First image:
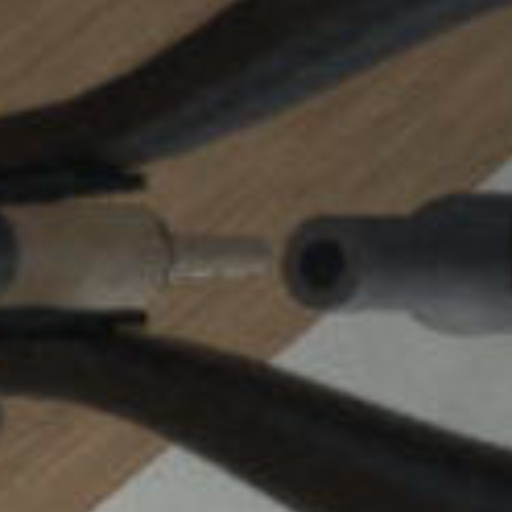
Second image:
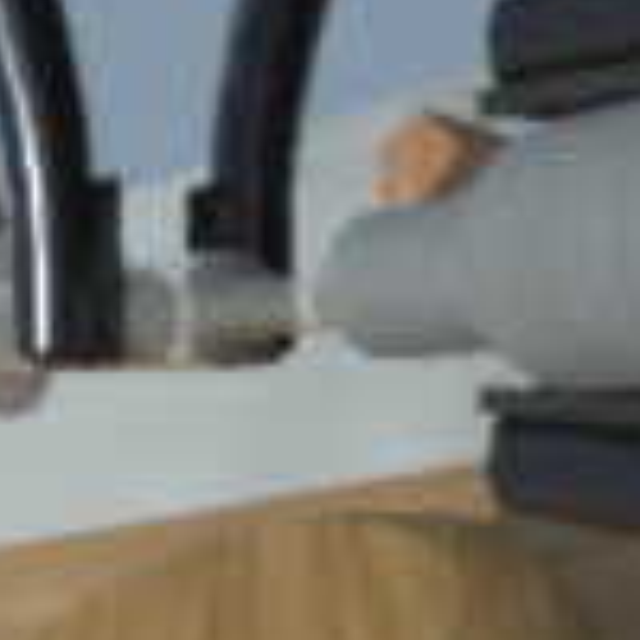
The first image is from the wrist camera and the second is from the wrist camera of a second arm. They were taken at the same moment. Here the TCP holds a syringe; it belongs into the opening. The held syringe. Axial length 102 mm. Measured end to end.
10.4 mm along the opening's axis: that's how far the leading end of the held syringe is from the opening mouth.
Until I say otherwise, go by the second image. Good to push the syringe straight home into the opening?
No. Move the syringe 0.8 mm toward the top of the picture and 1.1 mm nearer to the camera. Then slide it straight in.

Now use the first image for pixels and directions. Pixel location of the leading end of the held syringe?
(256, 254)

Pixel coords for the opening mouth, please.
(320, 263)

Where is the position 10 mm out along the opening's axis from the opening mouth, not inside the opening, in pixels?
(263, 263)

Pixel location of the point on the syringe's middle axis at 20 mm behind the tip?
(137, 254)

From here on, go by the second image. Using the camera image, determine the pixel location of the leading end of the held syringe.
(335, 301)

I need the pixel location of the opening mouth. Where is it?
(384, 285)

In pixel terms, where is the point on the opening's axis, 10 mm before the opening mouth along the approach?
(325, 294)

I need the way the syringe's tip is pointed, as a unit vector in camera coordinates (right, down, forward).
[0.39, -0.03, -0.92]

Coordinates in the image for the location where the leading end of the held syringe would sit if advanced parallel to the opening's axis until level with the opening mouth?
(397, 293)

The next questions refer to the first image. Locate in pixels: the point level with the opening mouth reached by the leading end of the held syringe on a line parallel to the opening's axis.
(316, 254)

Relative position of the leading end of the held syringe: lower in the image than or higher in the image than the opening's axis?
Higher
